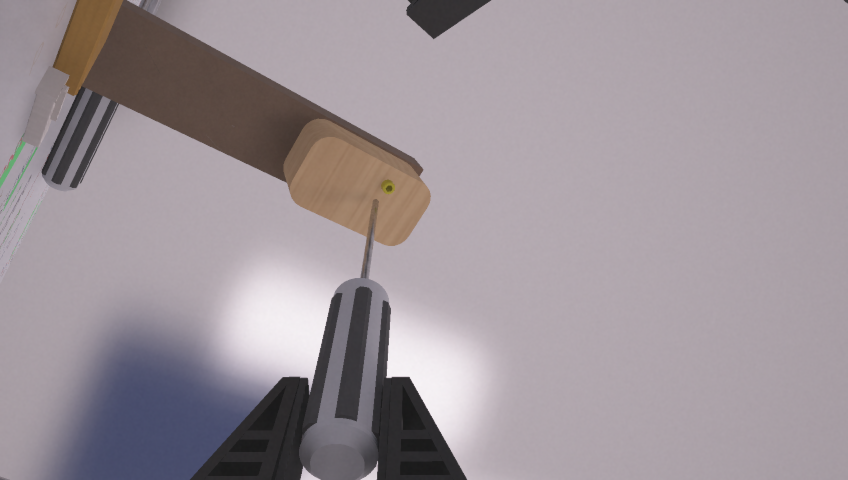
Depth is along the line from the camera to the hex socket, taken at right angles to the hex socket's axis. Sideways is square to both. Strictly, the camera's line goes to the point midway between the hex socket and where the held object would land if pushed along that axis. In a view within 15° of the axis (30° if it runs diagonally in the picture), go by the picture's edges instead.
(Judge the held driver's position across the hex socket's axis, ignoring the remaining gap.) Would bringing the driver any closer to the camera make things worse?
No
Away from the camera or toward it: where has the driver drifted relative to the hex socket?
Away from it
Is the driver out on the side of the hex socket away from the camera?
Yes
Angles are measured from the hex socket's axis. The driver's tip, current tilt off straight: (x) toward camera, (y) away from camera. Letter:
y
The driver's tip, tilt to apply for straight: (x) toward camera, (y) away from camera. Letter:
x
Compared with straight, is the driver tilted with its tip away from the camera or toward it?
It's tilted with its tip away from the camera.
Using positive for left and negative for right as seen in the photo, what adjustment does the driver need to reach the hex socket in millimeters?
-8 mm
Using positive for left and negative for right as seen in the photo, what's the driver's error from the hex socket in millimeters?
+8 mm
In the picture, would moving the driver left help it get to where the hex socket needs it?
No
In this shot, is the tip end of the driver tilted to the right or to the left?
It's tilted to the right.
